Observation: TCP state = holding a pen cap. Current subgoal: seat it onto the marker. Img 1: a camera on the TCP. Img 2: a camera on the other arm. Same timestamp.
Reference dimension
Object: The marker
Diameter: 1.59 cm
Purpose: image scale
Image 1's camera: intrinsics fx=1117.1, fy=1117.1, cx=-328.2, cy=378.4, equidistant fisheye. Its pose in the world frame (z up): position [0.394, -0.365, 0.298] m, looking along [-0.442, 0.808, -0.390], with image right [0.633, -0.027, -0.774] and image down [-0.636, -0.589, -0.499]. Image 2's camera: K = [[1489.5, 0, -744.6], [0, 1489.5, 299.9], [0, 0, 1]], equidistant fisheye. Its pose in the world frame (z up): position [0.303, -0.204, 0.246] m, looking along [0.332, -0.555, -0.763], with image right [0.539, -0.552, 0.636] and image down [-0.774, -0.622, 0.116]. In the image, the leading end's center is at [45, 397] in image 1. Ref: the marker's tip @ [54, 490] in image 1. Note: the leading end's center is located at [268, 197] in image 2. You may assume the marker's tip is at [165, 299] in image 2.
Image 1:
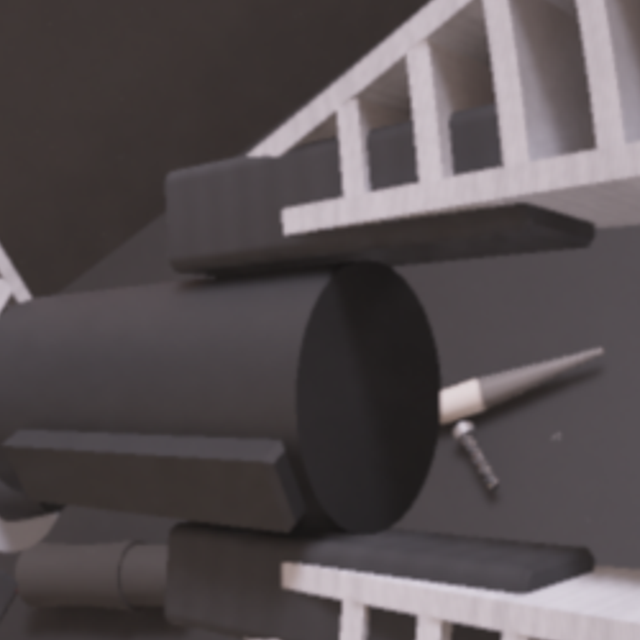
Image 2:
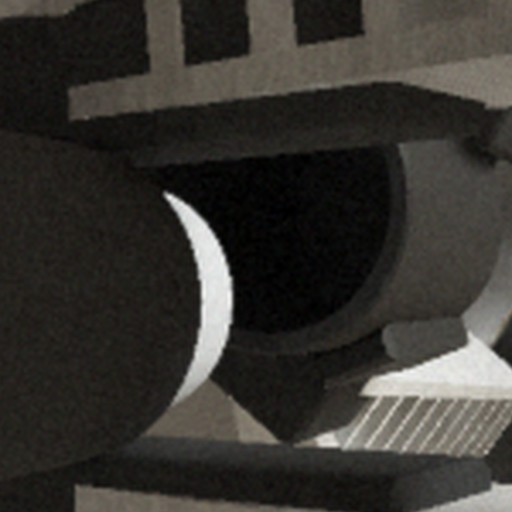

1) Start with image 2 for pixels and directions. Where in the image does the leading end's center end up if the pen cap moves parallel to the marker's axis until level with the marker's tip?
[264, 197]
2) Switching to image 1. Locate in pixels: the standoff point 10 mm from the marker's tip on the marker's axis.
[120, 498]
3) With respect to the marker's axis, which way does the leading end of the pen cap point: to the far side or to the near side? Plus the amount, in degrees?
0.5° to the far side
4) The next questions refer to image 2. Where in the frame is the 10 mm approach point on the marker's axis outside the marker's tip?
[213, 298]
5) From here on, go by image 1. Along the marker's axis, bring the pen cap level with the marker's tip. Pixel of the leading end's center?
[40, 397]
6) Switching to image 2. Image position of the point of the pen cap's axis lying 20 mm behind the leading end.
[342, 210]
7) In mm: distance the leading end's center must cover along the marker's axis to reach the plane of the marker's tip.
0.7 mm
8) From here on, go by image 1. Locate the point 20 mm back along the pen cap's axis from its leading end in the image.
[185, 397]
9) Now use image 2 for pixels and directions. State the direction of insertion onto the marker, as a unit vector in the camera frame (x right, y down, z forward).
[-0.83, 0.01, -0.56]
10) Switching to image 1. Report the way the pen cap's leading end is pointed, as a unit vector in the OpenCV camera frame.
[-0.34, 0.01, 0.94]
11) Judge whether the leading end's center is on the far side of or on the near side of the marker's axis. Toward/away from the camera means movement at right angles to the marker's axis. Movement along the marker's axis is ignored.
near side
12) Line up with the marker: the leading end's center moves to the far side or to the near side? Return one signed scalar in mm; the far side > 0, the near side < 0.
2.7
